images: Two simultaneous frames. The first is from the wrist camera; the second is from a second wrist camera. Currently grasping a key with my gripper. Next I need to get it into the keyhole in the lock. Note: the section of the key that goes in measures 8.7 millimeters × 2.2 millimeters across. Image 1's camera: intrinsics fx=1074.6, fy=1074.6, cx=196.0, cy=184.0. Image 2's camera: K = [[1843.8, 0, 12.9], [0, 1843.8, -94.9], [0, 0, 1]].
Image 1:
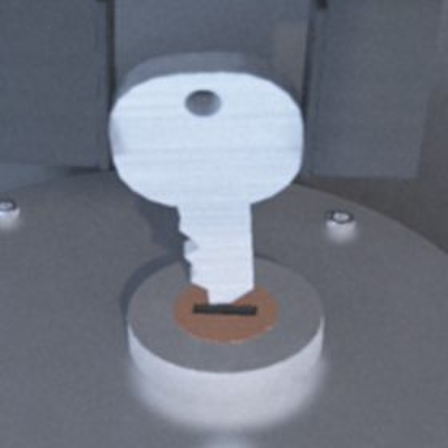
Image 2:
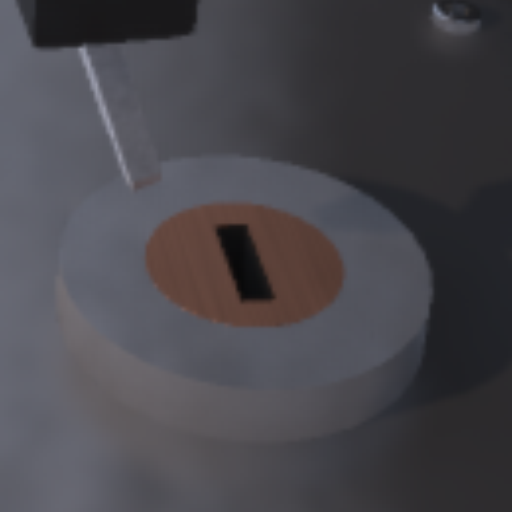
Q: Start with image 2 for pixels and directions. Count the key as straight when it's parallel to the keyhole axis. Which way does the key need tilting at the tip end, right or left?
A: Left
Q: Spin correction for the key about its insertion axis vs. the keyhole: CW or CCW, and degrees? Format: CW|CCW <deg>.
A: CW 4
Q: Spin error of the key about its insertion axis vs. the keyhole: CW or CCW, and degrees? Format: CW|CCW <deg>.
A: CCW 4
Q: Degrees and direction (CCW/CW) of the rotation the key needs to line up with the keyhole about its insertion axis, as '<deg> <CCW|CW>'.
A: 4 CW
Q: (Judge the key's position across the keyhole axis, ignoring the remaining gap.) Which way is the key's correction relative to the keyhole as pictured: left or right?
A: Right
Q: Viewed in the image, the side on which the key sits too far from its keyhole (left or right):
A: Left
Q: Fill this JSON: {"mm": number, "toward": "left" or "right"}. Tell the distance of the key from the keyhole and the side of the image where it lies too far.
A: {"mm": 8, "toward": "left"}
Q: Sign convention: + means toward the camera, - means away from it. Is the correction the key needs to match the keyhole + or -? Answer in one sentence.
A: The correction is -.
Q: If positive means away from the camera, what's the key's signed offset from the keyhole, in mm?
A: -2 mm
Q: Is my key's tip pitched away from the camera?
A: Yes.
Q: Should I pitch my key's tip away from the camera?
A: No.
